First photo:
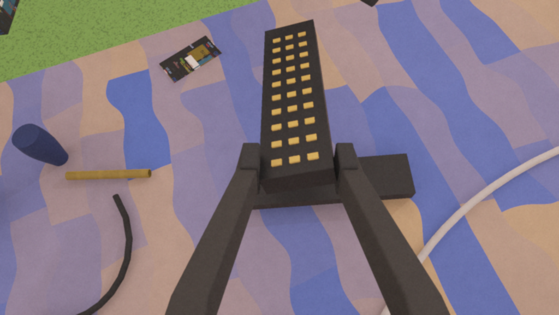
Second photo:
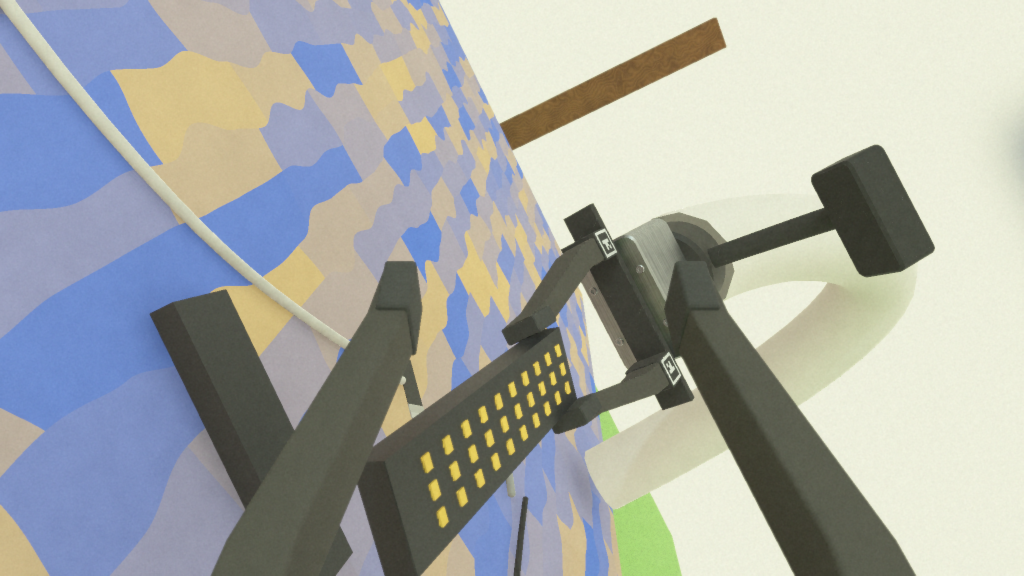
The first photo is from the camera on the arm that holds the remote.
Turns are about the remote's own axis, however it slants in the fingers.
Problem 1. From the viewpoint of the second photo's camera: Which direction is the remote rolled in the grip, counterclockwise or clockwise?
clockwise
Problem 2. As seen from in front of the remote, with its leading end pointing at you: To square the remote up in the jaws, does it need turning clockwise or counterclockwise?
counterclockwise
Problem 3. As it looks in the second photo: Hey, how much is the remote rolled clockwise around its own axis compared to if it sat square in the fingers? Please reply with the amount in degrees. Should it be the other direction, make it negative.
15
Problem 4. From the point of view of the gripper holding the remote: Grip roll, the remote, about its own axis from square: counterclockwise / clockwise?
counterclockwise
